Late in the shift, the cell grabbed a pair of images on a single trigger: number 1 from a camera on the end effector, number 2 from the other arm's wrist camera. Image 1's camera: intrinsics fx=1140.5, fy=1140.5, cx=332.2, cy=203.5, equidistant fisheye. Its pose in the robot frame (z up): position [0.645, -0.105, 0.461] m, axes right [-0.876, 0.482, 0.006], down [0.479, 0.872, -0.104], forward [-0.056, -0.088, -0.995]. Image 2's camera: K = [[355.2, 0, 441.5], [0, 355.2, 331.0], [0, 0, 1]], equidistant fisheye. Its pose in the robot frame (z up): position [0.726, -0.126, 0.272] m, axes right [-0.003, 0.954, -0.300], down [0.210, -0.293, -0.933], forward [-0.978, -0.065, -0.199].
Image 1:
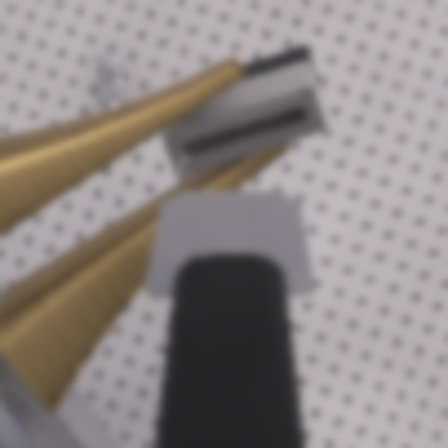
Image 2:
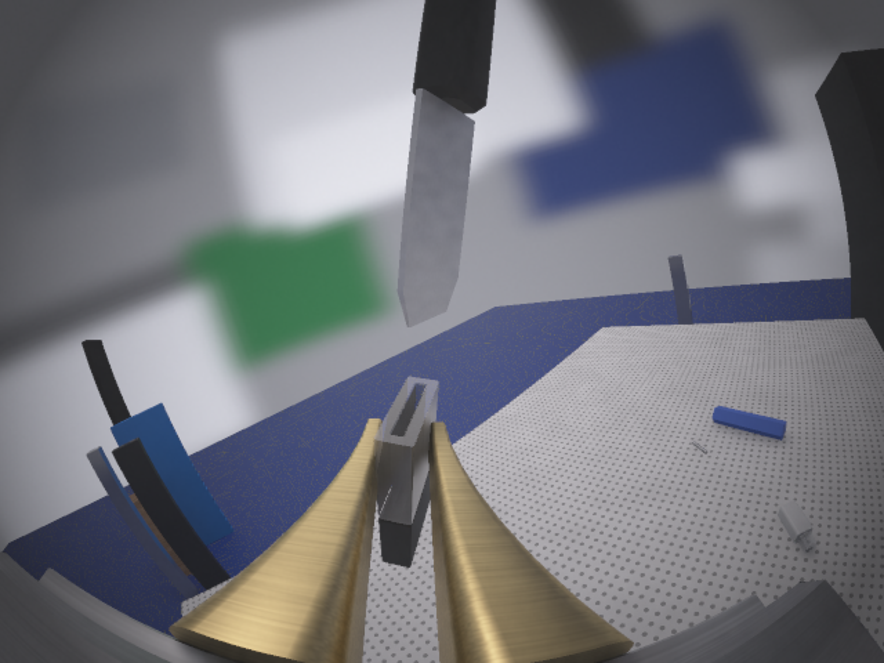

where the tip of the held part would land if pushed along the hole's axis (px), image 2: (422, 415)
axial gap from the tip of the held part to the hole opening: 26 mm
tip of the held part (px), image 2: (428, 318)
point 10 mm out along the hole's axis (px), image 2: (411, 373)
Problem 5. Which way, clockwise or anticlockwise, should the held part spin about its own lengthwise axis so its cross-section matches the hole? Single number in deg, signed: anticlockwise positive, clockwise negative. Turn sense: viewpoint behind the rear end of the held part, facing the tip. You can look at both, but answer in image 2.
+18.5
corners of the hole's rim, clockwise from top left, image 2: (416, 382), (426, 384), (403, 436), (390, 433)
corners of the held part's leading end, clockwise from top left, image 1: (186, 190), (276, 190), (276, 194), (186, 194)
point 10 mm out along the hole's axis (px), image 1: (242, 144)
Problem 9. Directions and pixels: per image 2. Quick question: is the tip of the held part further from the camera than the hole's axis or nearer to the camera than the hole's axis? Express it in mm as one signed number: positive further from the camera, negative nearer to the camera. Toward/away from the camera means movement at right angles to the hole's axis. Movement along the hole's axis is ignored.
-4
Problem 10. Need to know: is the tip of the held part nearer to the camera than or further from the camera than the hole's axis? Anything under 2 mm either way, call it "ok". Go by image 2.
nearer
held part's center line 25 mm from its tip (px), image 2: (439, 204)
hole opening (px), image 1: (244, 132)
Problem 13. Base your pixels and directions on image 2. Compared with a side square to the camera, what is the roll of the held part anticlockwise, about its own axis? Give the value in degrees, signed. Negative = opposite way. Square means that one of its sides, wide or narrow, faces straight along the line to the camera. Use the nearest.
-28.8
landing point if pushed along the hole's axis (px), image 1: (236, 155)
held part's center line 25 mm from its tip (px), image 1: (230, 240)
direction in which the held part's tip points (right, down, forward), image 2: [-0.10, 0.94, 0.33]
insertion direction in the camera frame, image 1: [-0.05, -0.29, 0.95]
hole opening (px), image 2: (410, 406)
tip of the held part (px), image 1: (231, 192)
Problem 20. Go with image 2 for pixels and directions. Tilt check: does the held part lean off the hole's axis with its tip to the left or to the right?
left
